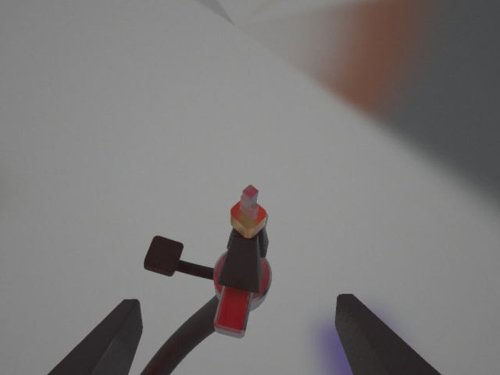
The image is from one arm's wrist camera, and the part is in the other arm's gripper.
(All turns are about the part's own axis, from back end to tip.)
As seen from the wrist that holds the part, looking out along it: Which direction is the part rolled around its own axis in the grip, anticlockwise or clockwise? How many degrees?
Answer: anticlockwise, 32 degrees
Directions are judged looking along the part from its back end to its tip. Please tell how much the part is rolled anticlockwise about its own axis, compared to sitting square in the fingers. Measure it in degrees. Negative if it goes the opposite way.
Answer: 32
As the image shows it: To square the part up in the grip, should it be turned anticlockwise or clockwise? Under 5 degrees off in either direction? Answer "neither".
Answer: anticlockwise
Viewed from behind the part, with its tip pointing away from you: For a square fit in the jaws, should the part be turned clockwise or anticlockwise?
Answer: clockwise
